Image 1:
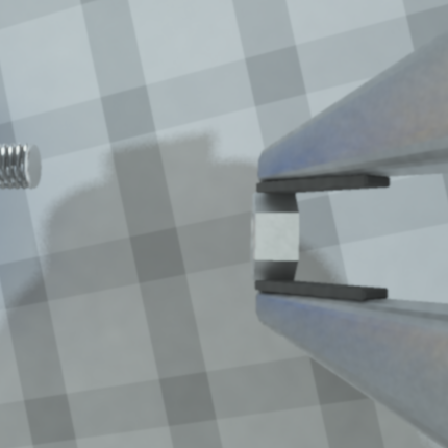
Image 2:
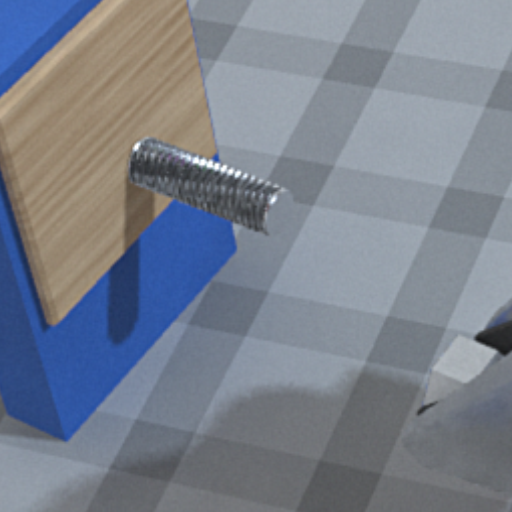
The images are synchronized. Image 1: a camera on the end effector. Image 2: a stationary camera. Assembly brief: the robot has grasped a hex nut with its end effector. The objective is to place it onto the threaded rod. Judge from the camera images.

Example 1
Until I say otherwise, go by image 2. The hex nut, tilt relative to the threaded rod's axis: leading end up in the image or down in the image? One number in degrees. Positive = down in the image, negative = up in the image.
-1

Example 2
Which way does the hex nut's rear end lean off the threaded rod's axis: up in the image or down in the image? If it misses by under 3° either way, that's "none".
none

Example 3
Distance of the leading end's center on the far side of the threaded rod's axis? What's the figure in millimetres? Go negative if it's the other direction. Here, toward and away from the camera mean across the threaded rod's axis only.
-1

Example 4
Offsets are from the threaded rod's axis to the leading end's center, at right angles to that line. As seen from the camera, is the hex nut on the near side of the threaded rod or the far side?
near
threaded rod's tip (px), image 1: (35, 165)
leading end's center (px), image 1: (252, 236)
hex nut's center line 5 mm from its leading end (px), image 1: (283, 236)
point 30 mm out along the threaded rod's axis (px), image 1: (215, 162)
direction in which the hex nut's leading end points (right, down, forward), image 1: [-0.97, -0.01, 0.22]
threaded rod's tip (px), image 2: (280, 213)
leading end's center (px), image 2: (445, 380)
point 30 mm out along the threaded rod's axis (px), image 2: (448, 279)
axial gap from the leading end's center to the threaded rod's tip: 36 mm
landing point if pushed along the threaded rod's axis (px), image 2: (243, 297)
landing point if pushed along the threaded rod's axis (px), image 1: (47, 234)
